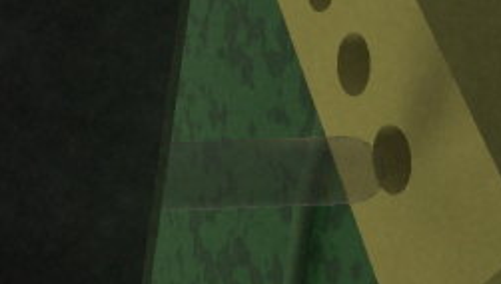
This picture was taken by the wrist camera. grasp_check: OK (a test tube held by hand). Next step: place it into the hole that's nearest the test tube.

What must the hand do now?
Tilt the test tube's rear end 3 deg up in the image, pivoting on its leading end. Shift the test tube 1.2 mm up in the image and 1.8 mm away from the camera. Then slide it straight in.
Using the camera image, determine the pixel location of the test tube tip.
(379, 168)
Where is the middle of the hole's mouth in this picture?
(391, 159)
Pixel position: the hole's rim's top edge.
(389, 123)
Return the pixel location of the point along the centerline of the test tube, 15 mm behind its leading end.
(260, 173)
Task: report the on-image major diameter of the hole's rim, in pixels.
71 px
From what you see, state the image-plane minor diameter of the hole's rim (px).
38 px
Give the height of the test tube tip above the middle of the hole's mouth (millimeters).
2.6 mm
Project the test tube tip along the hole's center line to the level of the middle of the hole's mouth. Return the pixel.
(400, 169)
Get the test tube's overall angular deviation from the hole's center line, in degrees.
3 deg
